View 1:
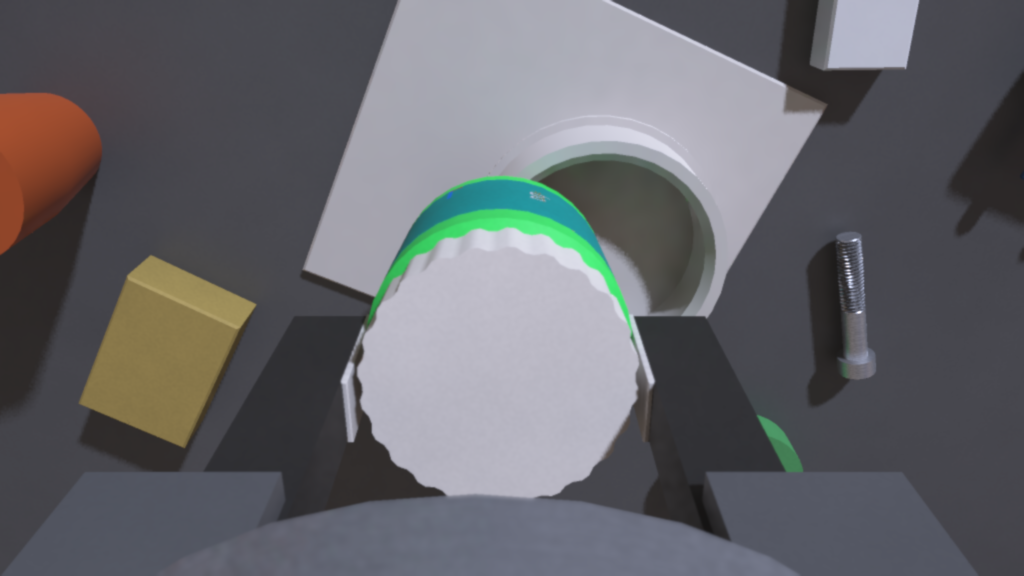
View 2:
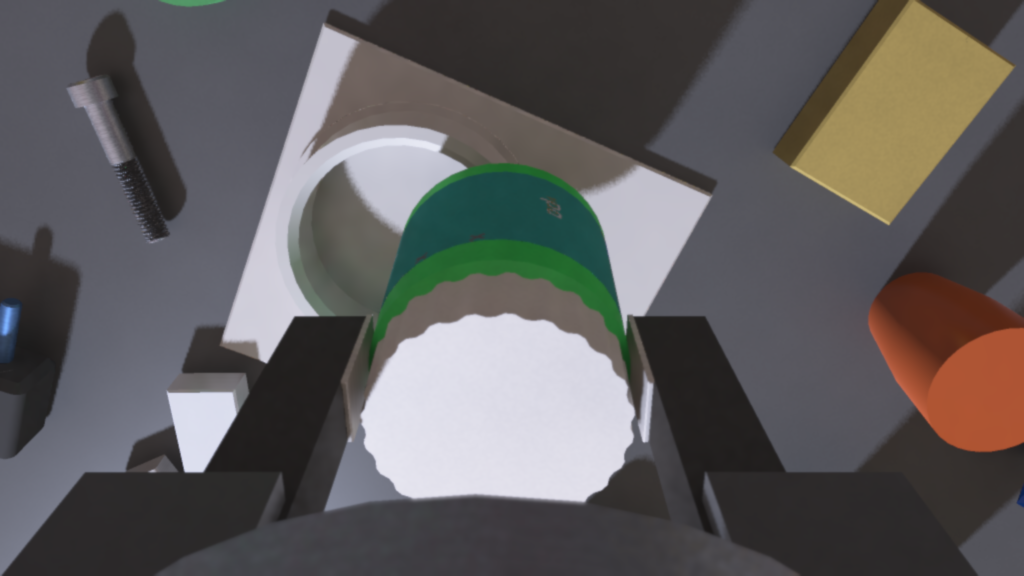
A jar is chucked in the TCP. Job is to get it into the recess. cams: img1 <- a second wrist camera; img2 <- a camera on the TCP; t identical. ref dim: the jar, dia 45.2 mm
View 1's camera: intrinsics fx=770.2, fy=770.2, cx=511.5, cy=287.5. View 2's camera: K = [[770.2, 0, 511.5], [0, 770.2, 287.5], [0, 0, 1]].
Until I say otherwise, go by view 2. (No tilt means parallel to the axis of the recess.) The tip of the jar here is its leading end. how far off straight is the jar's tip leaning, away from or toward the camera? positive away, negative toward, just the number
-7°

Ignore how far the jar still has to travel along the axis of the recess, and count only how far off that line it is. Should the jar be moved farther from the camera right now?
Yes

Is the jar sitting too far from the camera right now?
No

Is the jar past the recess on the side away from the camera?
No

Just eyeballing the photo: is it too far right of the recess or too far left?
It's too far right.

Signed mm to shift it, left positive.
22.0 mm
